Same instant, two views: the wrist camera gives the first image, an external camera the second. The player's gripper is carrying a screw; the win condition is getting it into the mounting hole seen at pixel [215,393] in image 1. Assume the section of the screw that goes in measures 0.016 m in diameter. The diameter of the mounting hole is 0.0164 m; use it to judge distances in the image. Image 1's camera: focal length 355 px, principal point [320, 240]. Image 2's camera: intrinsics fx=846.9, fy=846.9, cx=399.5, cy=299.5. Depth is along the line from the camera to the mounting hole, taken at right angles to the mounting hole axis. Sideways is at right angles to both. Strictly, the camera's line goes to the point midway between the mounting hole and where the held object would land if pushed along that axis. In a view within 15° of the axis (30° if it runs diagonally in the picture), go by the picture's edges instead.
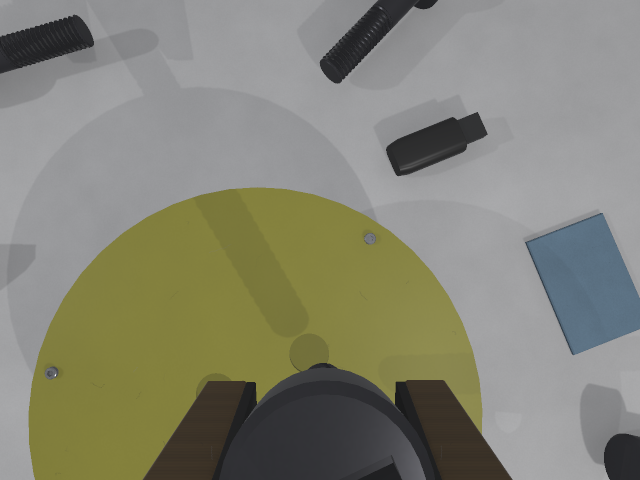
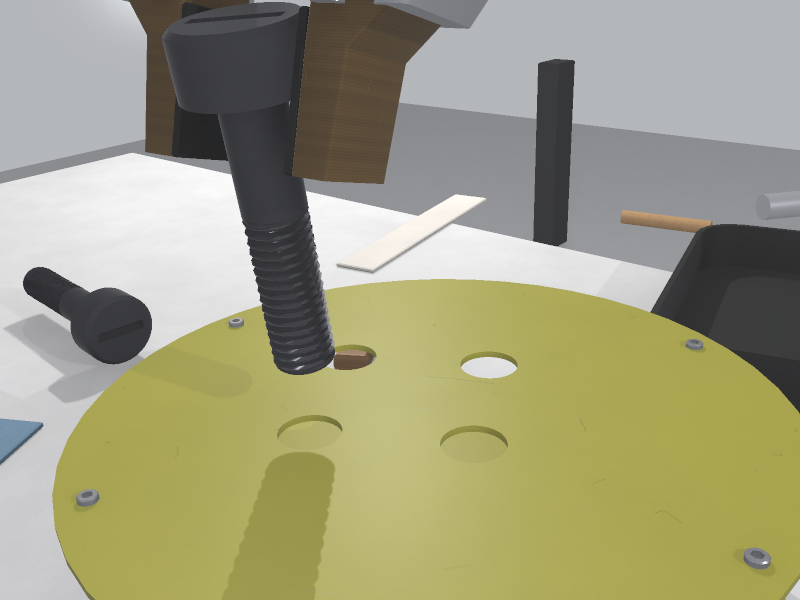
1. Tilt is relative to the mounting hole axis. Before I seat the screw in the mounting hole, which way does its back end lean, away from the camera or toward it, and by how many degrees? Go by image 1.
Toward the camera, by 8 degrees.
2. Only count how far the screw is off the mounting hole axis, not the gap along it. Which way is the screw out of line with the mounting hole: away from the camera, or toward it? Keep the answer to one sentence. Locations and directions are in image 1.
It is out of line toward the camera.
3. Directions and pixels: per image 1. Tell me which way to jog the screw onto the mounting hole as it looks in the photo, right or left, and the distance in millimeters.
Left, 37 millimeters
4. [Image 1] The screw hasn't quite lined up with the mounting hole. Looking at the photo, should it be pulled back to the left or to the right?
It should be pulled back to the left.
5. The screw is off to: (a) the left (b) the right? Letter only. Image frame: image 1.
b
